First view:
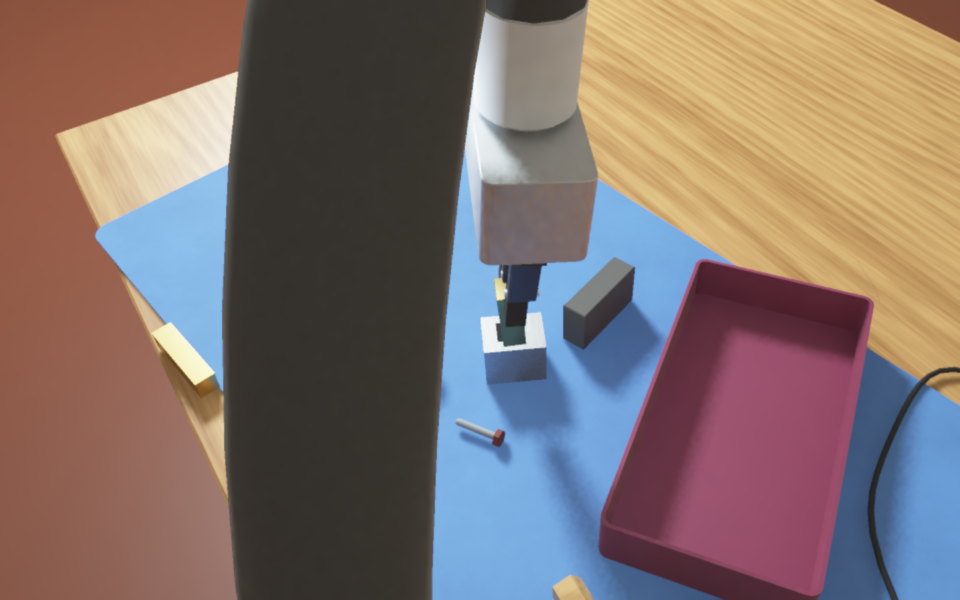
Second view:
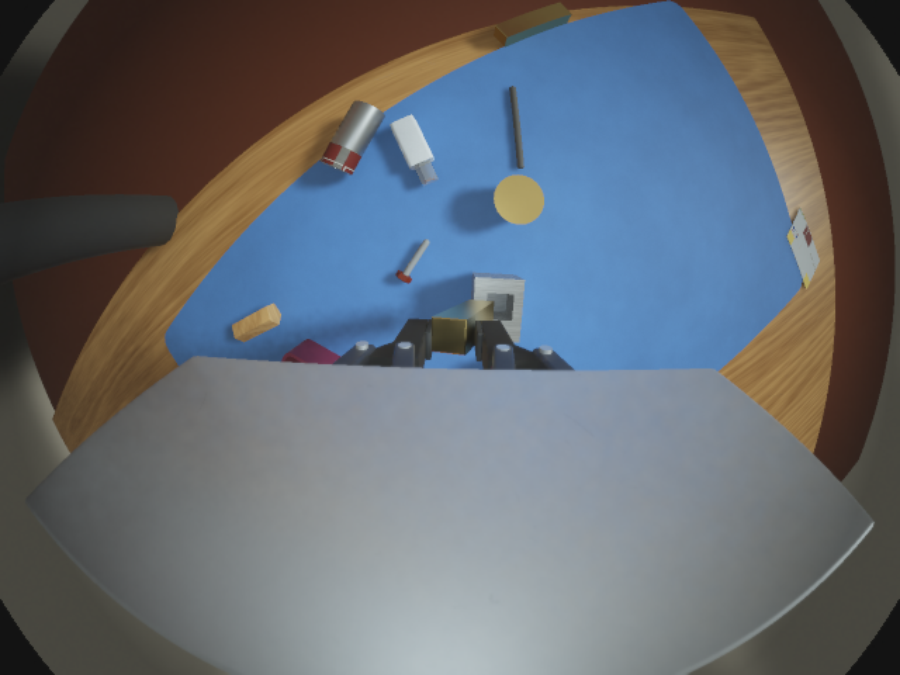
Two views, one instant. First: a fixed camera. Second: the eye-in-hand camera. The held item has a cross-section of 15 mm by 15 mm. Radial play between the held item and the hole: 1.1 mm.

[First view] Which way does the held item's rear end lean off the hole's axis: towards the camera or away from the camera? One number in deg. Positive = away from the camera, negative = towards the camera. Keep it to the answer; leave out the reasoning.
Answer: -17
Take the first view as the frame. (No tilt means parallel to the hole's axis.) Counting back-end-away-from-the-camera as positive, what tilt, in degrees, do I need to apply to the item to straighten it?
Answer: 17 degrees
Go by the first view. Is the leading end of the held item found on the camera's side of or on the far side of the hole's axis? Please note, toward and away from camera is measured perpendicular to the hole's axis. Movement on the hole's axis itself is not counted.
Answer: Camera's side
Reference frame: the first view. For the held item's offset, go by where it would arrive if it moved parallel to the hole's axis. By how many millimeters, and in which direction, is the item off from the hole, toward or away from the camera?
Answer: 12.2 mm toward the camera
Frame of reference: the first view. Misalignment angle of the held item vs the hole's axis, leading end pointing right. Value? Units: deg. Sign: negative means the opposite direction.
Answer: 2
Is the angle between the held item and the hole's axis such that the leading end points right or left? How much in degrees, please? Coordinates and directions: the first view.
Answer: Right, 2 deg
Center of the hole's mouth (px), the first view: [509, 331]
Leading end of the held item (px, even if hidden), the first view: [513, 335]
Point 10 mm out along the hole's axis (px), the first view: [508, 321]
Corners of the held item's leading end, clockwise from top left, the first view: [501, 327], [522, 324], [525, 343], [504, 346]
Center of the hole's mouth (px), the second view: [499, 307]
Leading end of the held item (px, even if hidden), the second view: [481, 312]
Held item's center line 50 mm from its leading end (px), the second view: [459, 328]
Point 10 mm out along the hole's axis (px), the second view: [502, 310]
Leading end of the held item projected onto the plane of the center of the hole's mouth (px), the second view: [480, 309]
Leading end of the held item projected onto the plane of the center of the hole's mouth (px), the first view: [514, 344]
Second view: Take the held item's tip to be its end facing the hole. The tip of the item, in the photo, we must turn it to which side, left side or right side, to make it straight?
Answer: left
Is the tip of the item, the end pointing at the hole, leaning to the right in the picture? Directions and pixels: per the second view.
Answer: Yes
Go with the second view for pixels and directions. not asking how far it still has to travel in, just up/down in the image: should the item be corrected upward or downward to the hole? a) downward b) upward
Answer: b
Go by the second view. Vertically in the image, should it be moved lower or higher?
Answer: Higher
